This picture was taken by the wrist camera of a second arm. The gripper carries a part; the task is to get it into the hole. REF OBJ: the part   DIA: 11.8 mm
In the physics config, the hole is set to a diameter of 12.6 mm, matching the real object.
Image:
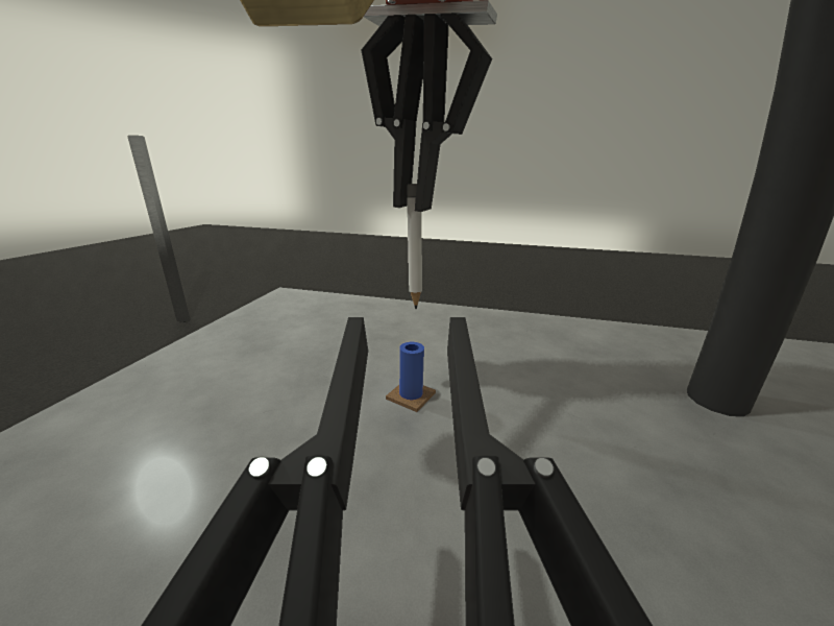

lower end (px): [416, 309]
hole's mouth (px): [411, 347]
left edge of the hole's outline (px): [405, 347]
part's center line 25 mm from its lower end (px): [415, 281]
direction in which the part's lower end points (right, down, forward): [0.02, 0.96, 0.29]
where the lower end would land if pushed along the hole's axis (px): [415, 341]
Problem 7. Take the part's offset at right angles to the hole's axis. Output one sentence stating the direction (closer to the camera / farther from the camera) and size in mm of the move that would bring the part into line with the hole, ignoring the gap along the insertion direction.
Move it 11.1 mm closer to the camera.
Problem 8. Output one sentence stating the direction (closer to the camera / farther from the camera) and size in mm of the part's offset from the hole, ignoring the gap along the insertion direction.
The part is 11.1 mm farther from the camera.
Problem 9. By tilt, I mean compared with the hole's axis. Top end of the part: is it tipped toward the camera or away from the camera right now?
away
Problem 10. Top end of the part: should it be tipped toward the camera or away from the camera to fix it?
toward
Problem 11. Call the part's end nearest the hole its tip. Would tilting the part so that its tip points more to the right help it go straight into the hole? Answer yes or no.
no
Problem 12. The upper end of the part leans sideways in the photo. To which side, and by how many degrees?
Left, 2°
